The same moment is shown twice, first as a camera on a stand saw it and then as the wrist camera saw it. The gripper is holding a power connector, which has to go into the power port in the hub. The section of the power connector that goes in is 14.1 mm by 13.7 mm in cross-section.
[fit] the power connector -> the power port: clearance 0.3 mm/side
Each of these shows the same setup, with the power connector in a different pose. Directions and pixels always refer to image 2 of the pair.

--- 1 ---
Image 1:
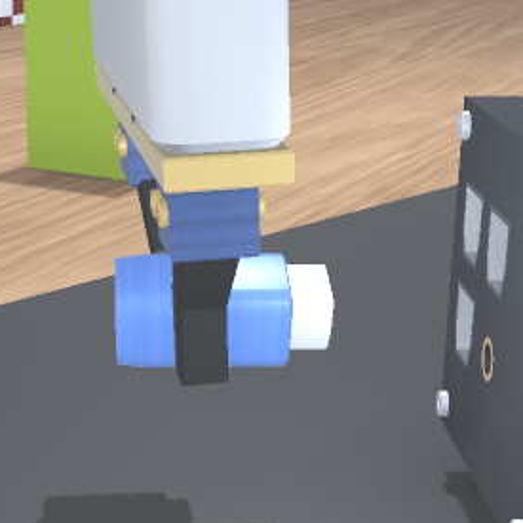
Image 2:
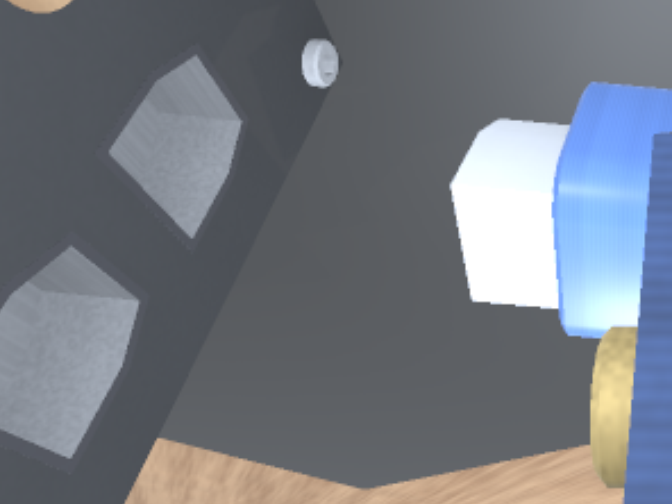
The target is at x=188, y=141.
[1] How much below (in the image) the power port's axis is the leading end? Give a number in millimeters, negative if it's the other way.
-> 2.5
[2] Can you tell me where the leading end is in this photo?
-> x=482, y=199

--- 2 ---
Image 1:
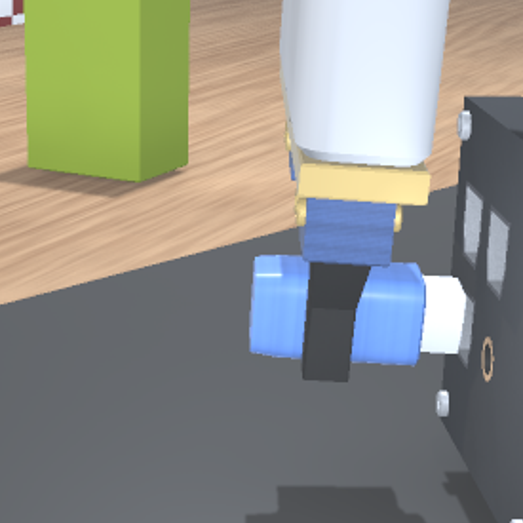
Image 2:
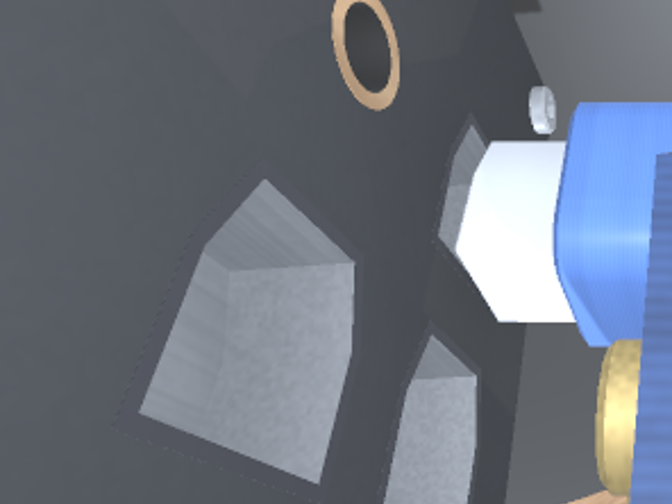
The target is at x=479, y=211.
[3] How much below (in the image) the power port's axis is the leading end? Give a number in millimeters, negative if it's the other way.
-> 1.7
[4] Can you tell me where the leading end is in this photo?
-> x=490, y=227

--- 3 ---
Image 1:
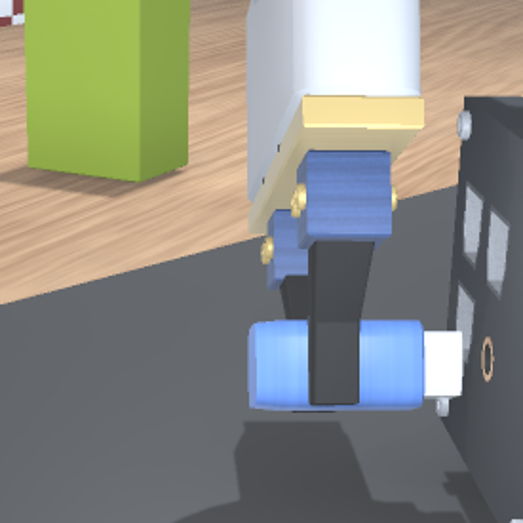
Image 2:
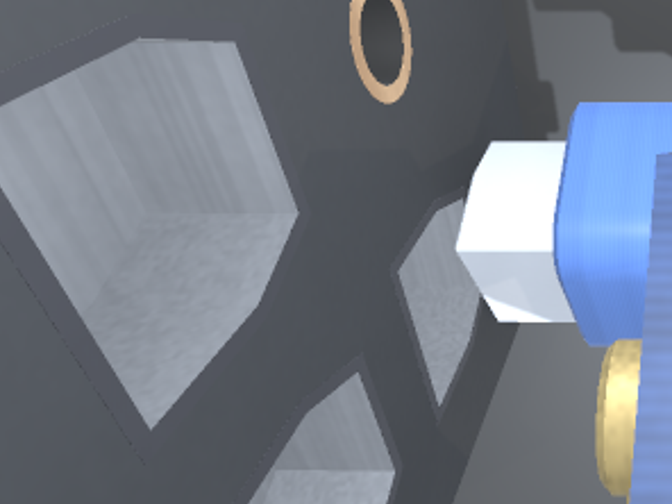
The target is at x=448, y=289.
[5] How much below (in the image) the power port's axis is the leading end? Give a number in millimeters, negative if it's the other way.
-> -5.8
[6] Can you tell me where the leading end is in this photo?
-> x=490, y=227
